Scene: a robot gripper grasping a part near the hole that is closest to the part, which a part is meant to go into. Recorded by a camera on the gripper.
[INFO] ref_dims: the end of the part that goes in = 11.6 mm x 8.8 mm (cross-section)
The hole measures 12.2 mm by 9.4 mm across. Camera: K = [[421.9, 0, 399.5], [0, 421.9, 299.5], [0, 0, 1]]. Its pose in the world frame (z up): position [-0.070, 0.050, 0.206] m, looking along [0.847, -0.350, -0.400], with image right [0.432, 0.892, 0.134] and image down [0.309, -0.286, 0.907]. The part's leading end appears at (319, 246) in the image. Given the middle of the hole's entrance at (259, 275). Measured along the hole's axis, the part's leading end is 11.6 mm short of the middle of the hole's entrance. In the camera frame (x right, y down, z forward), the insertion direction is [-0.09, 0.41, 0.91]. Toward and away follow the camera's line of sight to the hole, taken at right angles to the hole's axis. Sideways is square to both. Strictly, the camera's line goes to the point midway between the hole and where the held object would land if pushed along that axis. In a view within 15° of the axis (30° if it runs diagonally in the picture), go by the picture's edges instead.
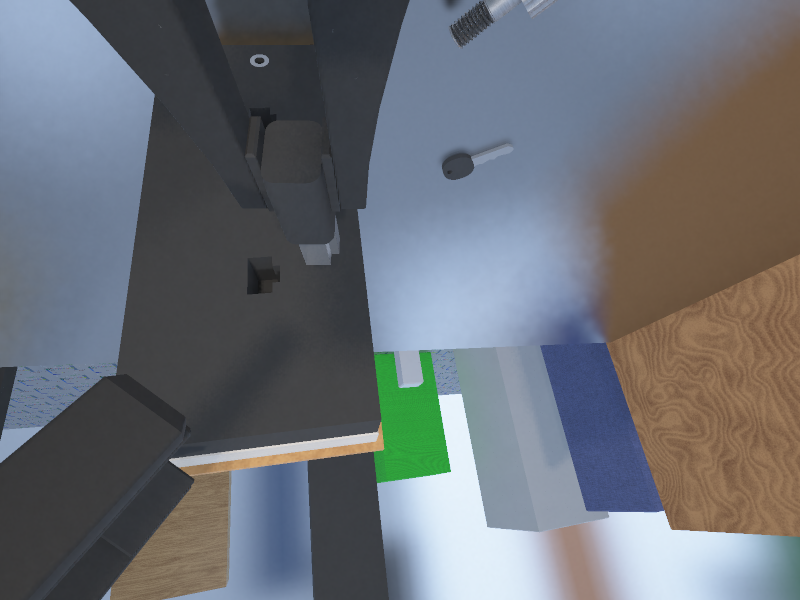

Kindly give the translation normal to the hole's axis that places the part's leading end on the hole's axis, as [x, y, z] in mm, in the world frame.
[-9.6, -15.8, 1.3]
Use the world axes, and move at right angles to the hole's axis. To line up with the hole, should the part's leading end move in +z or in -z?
+z
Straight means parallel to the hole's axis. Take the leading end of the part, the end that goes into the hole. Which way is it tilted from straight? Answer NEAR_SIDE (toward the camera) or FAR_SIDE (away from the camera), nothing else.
FAR_SIDE
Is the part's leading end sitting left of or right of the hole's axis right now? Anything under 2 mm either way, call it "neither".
right
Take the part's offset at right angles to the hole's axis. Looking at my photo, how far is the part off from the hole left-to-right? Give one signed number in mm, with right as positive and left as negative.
+18.3 mm
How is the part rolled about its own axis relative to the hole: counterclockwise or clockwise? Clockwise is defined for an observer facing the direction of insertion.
clockwise
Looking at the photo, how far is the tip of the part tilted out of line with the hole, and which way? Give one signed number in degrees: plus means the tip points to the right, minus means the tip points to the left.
4°
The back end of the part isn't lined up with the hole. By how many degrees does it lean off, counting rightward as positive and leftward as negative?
-4°
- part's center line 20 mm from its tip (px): (308, 206)
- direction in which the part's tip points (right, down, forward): [-0.04, 0.35, 0.93]
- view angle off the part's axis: 29°
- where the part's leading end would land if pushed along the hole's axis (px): (322, 266)
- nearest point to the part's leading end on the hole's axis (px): (251, 255)
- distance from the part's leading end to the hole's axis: 18.5 mm
